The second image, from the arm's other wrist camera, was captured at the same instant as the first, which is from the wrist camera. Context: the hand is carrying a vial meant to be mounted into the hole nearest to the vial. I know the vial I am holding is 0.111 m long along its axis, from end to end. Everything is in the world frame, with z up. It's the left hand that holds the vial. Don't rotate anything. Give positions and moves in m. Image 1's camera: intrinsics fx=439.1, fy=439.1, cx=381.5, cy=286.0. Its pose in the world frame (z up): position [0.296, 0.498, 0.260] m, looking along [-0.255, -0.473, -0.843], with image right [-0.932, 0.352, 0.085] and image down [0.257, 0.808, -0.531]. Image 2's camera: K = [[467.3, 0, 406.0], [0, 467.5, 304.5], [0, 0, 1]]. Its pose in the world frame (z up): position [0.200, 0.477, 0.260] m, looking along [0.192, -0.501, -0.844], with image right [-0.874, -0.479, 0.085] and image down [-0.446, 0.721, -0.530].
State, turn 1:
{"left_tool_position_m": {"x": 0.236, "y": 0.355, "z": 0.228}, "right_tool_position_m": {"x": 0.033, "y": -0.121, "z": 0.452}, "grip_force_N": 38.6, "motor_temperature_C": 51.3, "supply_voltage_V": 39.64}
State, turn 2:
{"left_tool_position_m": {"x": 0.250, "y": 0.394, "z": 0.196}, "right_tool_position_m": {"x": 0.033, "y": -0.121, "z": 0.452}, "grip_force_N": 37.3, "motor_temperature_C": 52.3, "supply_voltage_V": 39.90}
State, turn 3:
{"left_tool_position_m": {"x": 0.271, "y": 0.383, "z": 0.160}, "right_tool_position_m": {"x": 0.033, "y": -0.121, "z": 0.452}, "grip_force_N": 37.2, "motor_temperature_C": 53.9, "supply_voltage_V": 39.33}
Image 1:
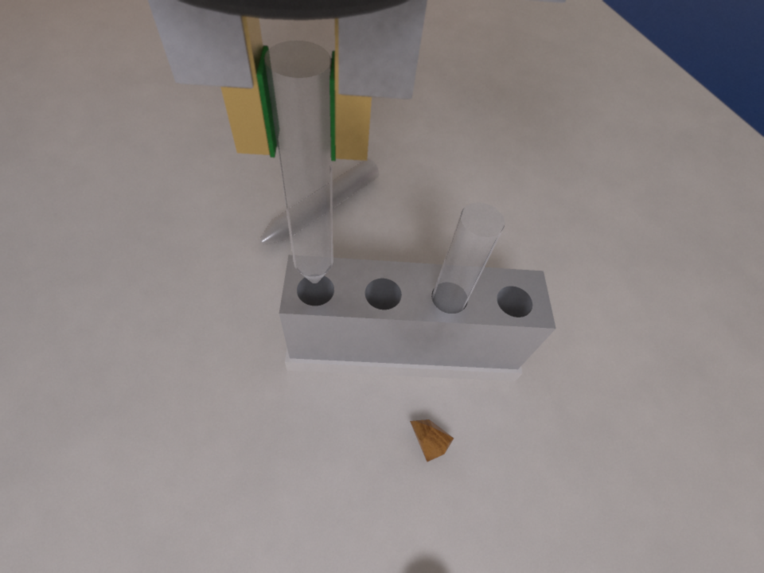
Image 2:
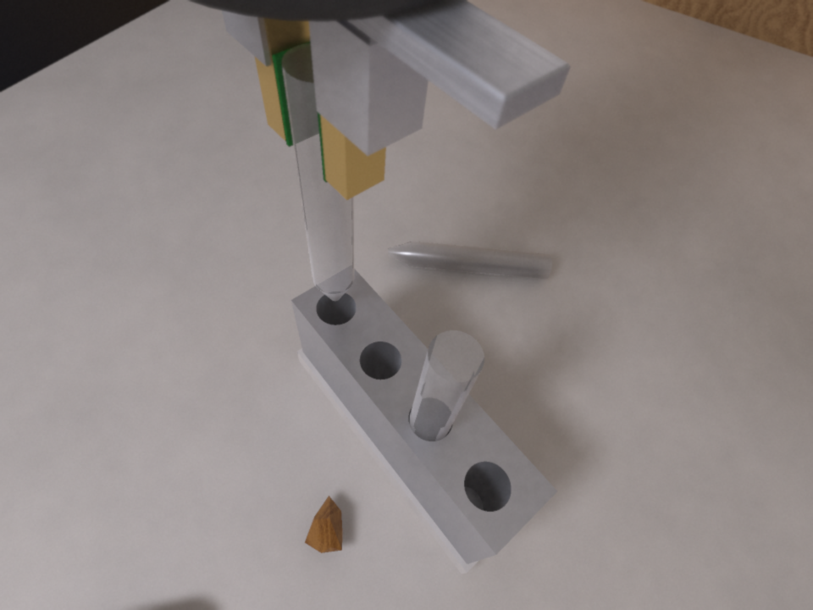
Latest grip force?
37.2 N
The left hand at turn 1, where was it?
{"x": 0.236, "y": 0.355, "z": 0.228}
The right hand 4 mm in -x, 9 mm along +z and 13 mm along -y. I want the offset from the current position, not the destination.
{"x": -0.004, "y": -0.013, "z": 0.009}
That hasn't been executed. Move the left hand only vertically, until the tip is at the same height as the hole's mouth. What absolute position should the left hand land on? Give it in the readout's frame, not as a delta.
{"x": 0.271, "y": 0.383, "z": 0.150}
